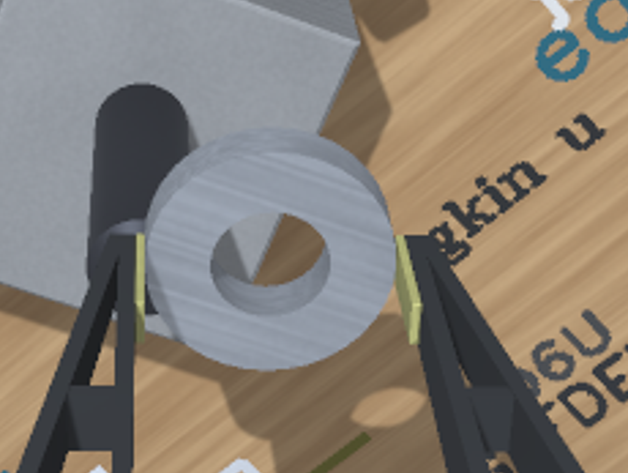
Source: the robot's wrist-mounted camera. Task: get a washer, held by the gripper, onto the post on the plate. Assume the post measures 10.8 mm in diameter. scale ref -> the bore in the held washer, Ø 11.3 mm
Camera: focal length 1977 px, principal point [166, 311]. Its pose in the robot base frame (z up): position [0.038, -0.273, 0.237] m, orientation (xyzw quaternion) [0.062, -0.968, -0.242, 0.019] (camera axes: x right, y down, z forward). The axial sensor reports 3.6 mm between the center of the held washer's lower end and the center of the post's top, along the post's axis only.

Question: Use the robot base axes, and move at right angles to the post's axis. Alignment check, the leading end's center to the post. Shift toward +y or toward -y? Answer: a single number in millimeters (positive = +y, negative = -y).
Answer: 7

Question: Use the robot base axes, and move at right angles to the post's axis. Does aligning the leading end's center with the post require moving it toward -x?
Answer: No

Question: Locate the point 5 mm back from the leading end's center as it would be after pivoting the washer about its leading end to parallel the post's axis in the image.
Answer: [270, 259]

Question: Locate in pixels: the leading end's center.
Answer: [267, 236]

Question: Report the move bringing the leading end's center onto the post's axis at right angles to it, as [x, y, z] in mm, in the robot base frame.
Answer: [11.5, 7.4, 0.0]

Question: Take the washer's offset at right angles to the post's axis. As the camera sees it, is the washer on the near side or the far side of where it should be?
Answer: the near side

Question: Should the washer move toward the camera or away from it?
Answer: away

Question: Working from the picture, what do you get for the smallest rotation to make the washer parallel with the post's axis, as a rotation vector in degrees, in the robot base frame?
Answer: [4, 0, 0]

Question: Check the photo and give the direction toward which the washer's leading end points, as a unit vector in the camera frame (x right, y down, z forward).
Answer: [-0.01, -0.53, 0.85]

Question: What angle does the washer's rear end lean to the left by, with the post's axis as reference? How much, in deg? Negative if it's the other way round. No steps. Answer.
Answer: 0

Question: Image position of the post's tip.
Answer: [140, 273]

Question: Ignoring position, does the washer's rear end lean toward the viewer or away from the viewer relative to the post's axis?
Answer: Away

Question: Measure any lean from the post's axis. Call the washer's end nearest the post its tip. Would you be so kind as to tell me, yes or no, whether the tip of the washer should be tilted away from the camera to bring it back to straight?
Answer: Yes

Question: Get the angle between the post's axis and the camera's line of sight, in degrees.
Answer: 27

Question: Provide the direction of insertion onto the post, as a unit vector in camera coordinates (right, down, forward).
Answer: [-0.01, -0.47, 0.88]

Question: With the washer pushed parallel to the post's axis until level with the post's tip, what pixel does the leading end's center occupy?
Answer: [265, 220]
